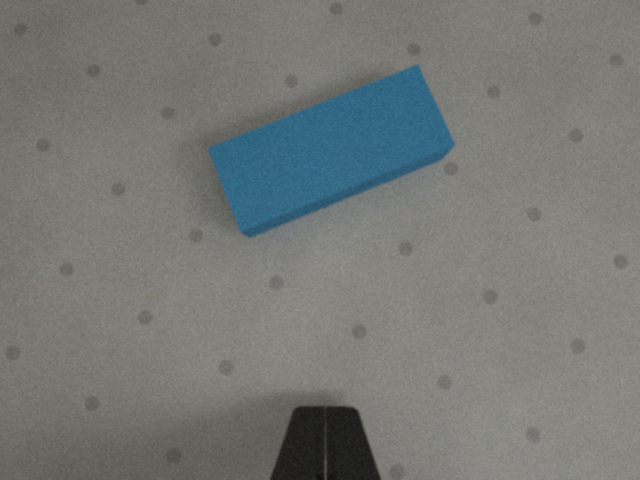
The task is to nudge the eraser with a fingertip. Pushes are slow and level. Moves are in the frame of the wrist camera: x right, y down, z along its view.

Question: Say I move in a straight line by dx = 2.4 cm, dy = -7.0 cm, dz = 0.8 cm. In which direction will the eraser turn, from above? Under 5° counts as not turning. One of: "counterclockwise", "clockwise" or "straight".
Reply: counterclockwise

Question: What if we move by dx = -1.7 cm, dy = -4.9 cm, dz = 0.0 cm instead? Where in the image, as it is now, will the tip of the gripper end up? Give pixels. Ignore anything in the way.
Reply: [254, 212]

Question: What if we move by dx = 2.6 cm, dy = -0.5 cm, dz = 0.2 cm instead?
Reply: [427, 388]

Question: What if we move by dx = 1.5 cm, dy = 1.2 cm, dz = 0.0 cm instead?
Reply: [385, 460]

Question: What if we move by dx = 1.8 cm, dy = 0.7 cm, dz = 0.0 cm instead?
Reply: [397, 439]
